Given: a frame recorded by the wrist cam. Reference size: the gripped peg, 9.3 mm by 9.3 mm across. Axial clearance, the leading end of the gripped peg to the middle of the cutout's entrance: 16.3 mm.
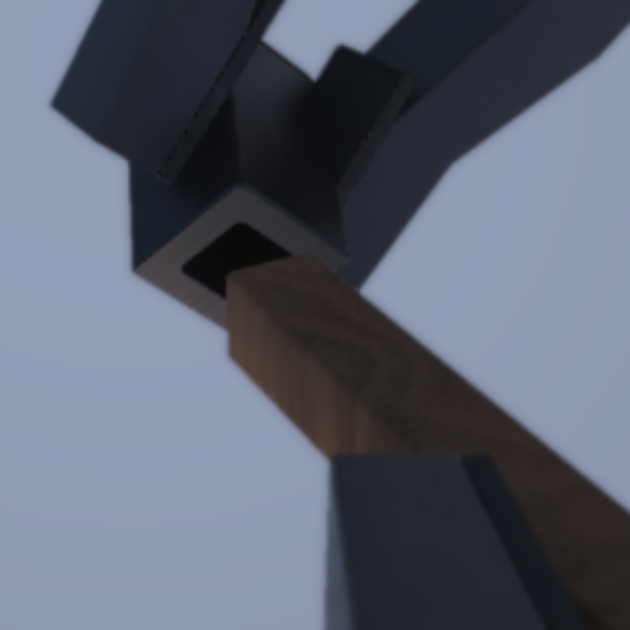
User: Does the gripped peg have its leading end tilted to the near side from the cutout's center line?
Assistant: No
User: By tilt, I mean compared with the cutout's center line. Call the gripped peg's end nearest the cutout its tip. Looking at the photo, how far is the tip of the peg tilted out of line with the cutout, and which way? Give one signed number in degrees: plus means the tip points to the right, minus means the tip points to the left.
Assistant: -24°
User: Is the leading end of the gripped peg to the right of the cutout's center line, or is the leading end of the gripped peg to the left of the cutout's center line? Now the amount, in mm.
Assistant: 2 mm right
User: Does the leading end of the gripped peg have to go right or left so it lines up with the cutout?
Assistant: Left
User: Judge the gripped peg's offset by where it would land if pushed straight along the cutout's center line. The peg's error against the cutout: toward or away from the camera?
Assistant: Toward
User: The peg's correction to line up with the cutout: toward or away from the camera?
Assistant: Away
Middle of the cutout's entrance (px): (240, 266)
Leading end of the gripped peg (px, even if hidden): (268, 304)
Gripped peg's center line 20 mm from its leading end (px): (386, 412)
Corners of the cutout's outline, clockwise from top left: (178, 269), (240, 220), (303, 262), (241, 309)
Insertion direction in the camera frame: [-0.02, -0.60, 0.80]
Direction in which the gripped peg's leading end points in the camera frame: [-0.39, -0.29, 0.87]
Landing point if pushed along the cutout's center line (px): (252, 187)
